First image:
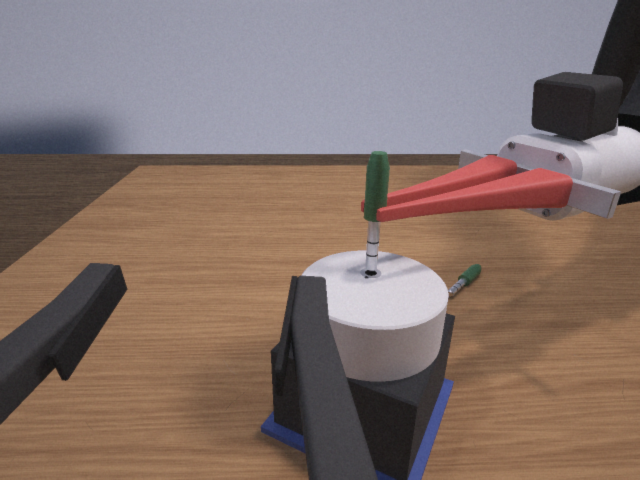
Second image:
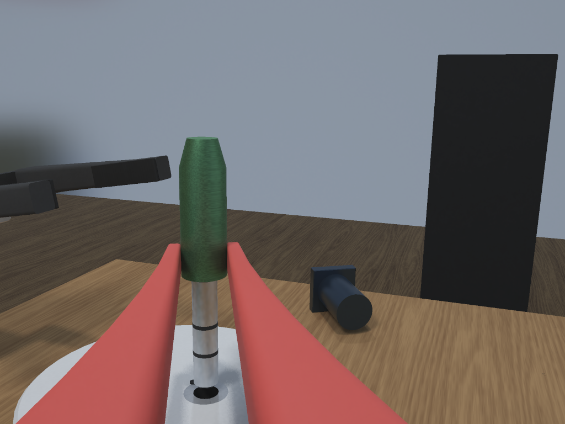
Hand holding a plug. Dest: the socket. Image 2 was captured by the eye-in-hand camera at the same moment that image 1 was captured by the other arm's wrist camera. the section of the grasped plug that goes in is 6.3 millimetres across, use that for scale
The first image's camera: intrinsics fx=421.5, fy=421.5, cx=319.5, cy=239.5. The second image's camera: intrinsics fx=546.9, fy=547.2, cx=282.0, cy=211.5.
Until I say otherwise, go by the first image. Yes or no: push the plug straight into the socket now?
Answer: Yes. It's lined up and straight, so slide it straight in.
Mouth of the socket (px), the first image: (370, 272)
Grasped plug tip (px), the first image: (371, 269)
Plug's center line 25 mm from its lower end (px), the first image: (374, 226)
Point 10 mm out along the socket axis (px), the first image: (371, 256)
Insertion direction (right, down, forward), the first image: [-0.01, 0.91, 0.43]
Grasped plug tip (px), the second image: (206, 384)
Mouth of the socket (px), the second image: (206, 392)
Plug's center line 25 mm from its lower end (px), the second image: (204, 293)
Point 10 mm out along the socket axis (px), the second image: (205, 356)
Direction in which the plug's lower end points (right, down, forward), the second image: [-0.02, 0.98, 0.22]
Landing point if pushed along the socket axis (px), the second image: (206, 392)
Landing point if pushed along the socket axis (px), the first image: (370, 272)
